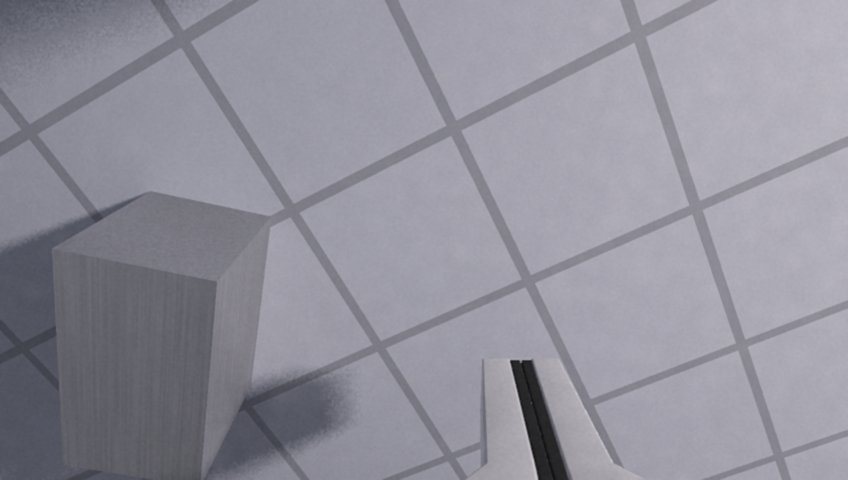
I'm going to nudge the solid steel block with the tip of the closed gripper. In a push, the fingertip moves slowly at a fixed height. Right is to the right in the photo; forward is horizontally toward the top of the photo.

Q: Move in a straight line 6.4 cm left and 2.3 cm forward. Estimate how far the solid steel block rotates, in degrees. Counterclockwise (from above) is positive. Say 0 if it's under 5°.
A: 40
